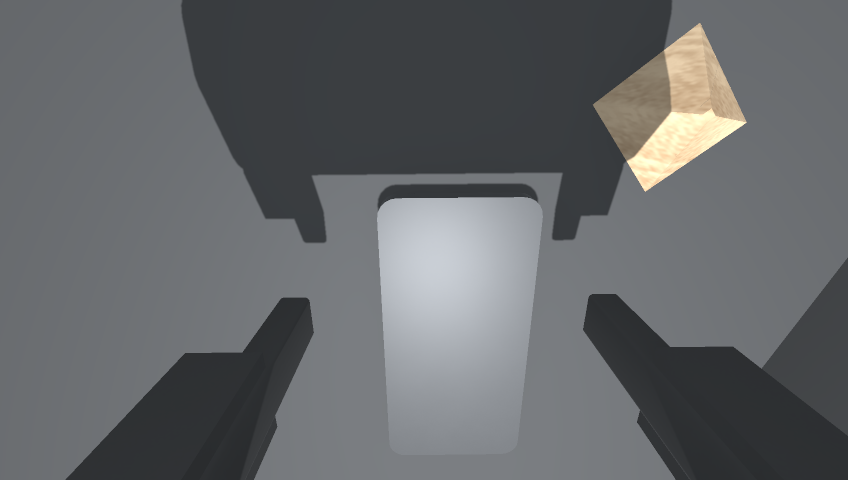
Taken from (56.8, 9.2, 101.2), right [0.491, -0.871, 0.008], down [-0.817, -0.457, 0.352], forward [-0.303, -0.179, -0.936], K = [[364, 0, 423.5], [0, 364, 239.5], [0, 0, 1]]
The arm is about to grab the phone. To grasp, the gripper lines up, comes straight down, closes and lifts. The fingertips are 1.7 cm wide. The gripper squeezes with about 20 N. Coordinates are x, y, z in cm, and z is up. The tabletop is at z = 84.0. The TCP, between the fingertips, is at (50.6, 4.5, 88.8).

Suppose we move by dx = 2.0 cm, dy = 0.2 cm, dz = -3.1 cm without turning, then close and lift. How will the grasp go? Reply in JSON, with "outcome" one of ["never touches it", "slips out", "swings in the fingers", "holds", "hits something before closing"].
{"outcome": "never touches it"}
